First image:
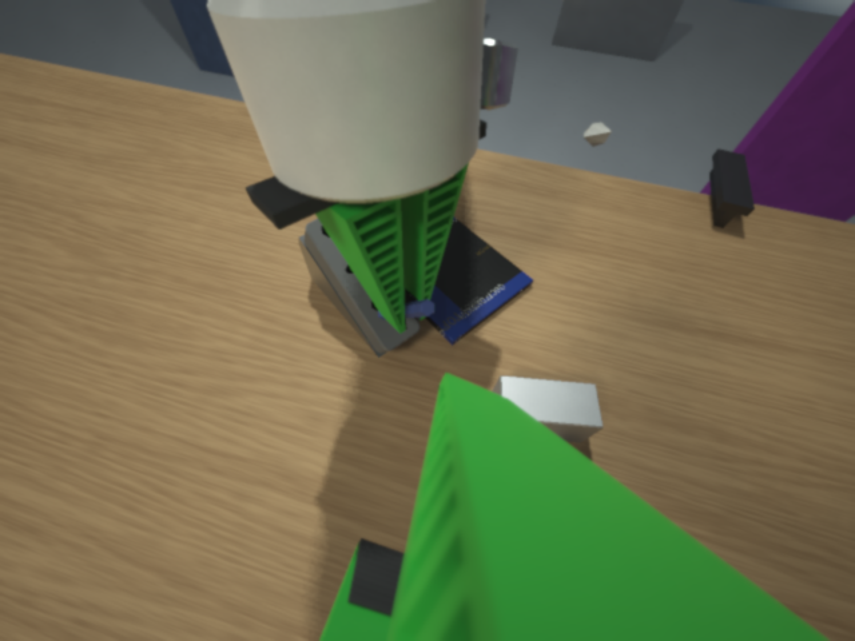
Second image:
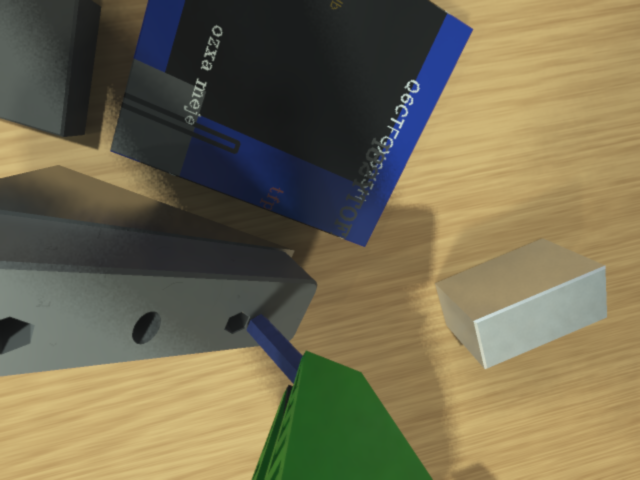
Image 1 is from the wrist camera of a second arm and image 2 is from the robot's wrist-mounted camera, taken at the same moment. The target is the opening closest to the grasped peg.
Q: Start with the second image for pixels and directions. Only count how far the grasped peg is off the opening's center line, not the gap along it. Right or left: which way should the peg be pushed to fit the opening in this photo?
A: It should be pushed to the left.
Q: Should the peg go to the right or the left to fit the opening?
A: It should go to the left.
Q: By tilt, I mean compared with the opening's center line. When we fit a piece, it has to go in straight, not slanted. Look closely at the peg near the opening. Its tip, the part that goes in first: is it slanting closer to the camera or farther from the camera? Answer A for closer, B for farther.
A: A
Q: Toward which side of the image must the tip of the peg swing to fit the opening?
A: Right
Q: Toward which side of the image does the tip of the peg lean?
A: Left
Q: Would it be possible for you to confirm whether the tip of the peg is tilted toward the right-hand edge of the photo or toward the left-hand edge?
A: It is tilted toward the left-hand edge.
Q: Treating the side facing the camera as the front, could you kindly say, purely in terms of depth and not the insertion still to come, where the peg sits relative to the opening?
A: Behind it
